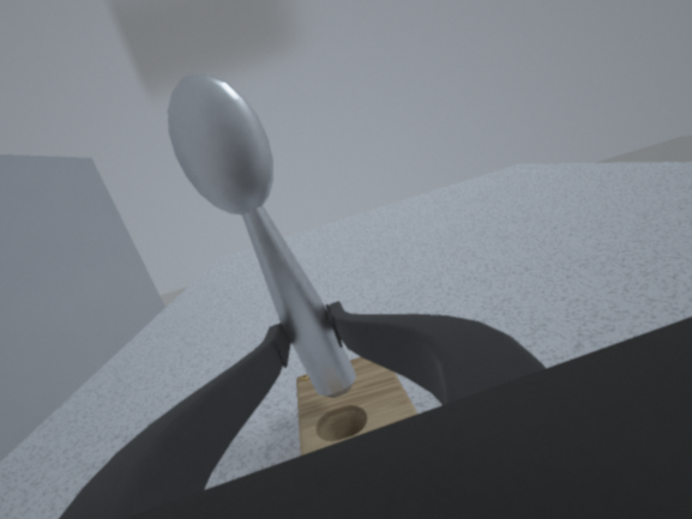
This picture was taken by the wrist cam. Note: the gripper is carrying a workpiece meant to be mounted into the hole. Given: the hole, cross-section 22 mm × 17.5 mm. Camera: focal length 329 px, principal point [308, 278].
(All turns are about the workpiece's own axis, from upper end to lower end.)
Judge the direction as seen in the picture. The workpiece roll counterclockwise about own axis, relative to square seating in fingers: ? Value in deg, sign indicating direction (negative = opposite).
0
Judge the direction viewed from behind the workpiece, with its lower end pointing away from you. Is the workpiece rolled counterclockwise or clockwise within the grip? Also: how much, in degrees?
0°
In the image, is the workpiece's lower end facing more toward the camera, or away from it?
away
